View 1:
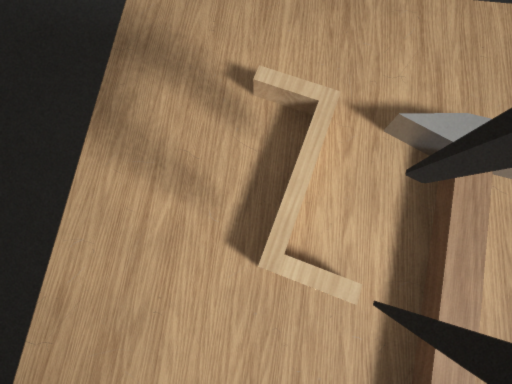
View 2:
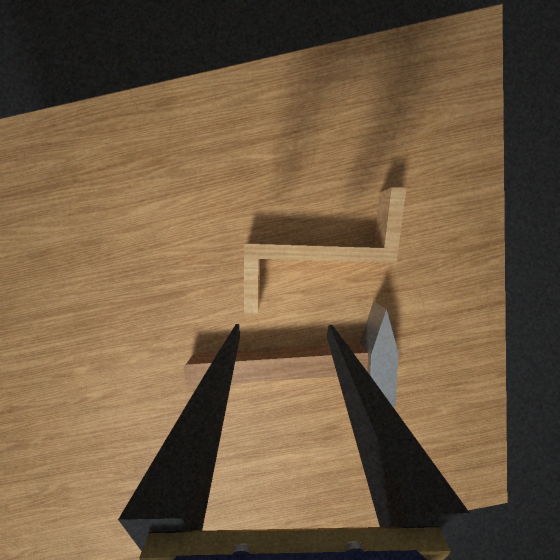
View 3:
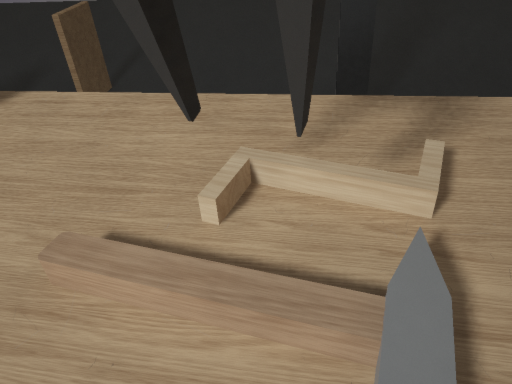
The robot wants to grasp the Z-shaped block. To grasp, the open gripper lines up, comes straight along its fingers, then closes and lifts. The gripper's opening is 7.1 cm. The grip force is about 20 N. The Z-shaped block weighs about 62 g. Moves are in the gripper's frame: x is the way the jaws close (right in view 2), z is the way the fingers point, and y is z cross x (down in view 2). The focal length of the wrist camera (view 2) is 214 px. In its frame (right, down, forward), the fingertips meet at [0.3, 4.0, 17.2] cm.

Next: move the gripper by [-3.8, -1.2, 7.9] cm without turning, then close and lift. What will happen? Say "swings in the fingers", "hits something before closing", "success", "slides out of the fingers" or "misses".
success

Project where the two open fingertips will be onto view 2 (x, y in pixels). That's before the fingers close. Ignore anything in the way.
[215, 275] and [279, 276]
